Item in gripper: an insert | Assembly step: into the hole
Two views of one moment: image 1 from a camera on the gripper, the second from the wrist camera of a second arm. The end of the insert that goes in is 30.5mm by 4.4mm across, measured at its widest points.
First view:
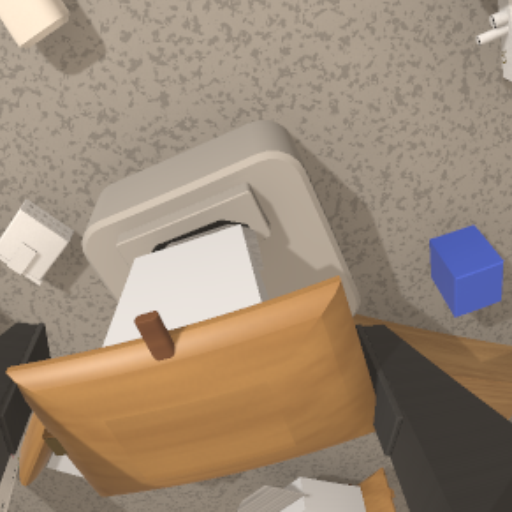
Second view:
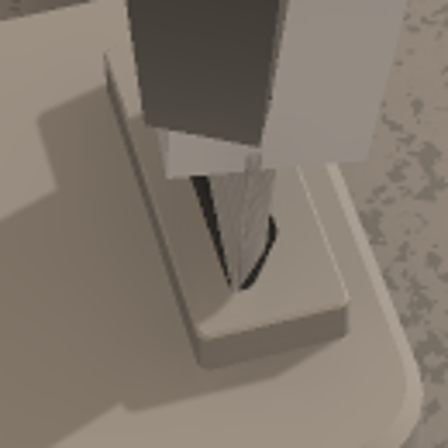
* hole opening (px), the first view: (192, 242)
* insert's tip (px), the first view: (201, 240)
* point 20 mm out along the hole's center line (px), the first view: (190, 284)
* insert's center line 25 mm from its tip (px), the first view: (201, 286)
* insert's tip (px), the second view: (229, 183)
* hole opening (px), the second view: (221, 170)
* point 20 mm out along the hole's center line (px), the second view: (215, 46)
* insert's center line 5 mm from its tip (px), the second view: (232, 154)
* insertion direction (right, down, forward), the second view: [0.01, 0.65, 0.76]
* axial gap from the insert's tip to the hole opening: 1.0 mm
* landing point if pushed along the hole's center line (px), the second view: (229, 189)
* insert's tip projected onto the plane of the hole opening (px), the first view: (201, 238)
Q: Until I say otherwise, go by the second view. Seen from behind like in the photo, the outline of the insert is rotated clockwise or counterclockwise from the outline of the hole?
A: clockwise
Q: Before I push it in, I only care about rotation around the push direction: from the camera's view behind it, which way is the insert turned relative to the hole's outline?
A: Clockwise
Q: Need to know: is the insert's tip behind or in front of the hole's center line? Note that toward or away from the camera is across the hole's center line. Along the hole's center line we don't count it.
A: in front
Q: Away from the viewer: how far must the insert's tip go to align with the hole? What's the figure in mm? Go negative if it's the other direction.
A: 2.8
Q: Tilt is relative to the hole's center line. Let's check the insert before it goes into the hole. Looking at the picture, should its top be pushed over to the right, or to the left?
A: Left
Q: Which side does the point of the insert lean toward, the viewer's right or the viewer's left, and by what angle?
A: The viewer's left, 6°
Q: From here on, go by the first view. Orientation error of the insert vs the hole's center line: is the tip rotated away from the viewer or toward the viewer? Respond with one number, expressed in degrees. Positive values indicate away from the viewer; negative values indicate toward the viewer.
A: 6
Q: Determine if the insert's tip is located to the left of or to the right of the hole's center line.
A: right
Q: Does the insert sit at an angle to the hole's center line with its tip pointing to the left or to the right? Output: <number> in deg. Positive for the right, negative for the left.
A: -1
